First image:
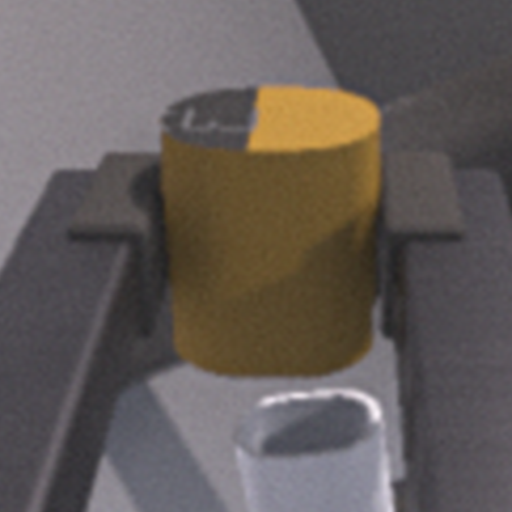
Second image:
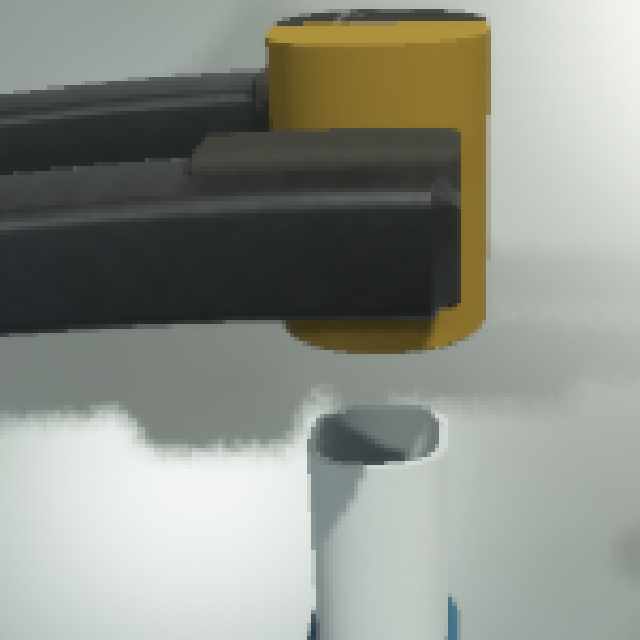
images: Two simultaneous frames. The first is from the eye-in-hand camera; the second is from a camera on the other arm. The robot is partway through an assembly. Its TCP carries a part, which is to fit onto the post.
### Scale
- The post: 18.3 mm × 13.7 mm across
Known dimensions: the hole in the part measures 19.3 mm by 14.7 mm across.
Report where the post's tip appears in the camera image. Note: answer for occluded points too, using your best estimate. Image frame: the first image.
[307, 424]
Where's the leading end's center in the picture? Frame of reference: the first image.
[274, 336]
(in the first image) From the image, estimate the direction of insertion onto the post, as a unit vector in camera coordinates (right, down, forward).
[0.13, 0.88, 0.46]
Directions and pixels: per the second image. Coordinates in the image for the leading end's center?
[386, 305]
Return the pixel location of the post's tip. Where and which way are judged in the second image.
[379, 433]
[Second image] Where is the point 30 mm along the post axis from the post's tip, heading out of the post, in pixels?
[373, 130]
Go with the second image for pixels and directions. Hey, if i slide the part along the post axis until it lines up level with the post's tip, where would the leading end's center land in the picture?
[388, 425]
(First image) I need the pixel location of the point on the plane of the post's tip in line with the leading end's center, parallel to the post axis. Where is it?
[289, 421]
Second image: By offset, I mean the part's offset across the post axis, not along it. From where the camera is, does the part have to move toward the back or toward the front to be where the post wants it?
front
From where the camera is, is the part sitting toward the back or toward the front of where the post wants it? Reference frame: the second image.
back
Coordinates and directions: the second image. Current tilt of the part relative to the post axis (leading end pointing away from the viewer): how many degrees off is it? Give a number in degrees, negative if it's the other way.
7.3
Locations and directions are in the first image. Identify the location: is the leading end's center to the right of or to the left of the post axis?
left
